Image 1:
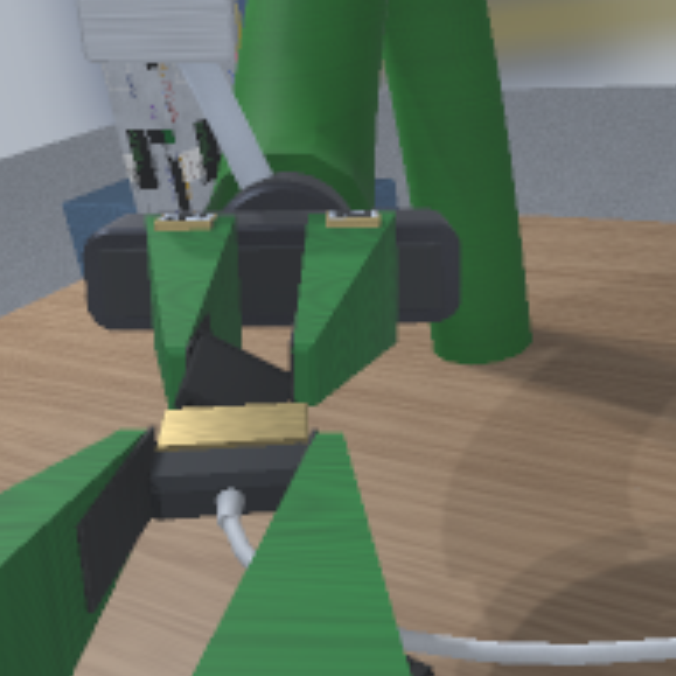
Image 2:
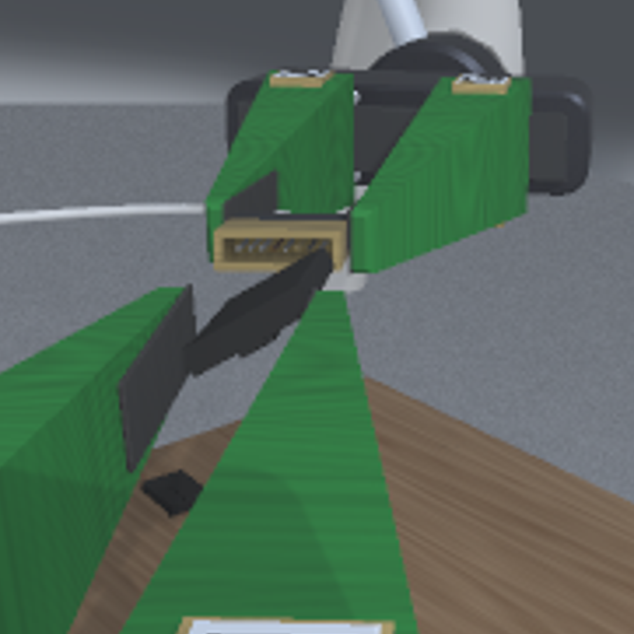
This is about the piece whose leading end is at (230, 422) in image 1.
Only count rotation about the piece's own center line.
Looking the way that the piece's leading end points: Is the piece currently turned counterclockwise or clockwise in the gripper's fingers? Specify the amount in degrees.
31° counterclockwise
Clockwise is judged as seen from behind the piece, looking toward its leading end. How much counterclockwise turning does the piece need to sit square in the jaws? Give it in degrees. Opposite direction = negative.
-31
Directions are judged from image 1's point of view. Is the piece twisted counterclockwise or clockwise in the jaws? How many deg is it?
31° clockwise
